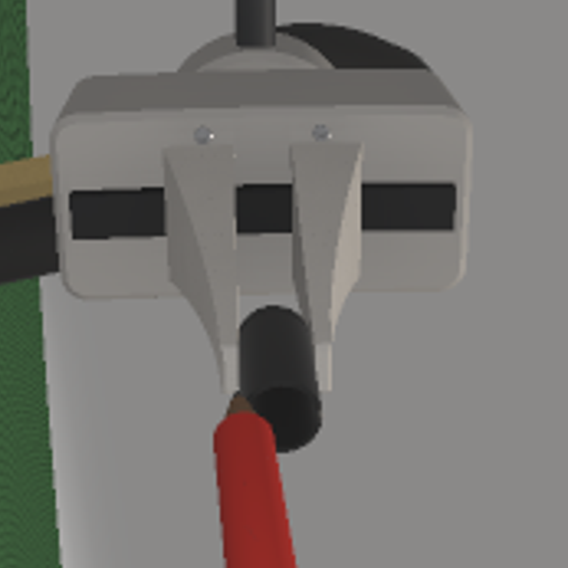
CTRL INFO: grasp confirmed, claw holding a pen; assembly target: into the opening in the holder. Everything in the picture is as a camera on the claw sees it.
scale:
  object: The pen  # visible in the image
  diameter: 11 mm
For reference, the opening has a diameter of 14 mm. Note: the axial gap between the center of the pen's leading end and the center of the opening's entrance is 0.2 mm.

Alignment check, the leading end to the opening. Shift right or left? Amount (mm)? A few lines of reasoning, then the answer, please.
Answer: Leading end at (237, 392), opening at (281, 418)
Gap along the axis ≈ 0.2 mm
Pushed straight in, it lands at (237, 392)
Its miss has a component of 42.7 px left
Scale that way ≈ 5.1 px/mm
Offset = 42.7 / 5.1 = 8.4 mm
Answer: right, 8.4 mm

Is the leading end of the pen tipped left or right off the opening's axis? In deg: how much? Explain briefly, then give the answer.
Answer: Leading end at (237, 392)
50 mm back along its center line: (256, 536)
If it were straight, that would be at (242, 535)
The difference has a component of 13.6 px right
At about 6.25 px/mm, that's 13.6 / 6.25 = 2.2 mm
Its back end leans asin(2.2 / 50) = 3° that way, so its leading end points left
Answer: left, 3 deg

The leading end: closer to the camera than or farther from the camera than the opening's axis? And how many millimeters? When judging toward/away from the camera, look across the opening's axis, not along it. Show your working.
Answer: Leading end at (237, 392), opening at (281, 418)
Gap along the axis ≈ 0.2 mm
Pushed straight in, it lands at (237, 392)
Its miss has a component of 28.8 px closer to the camera
Scale that way ≈ 4.51 px/mm
Offset = 28.8 / 4.51 = 6.4 mm
Answer: closer, 6.4 mm

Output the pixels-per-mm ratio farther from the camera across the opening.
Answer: 4.5

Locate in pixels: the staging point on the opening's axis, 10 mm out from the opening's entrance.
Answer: (284, 442)

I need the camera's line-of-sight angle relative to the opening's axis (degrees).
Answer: 28 deg

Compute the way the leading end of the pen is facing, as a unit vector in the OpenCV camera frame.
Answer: [-0.09, -0.53, 0.84]

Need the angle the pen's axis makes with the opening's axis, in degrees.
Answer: 3 deg
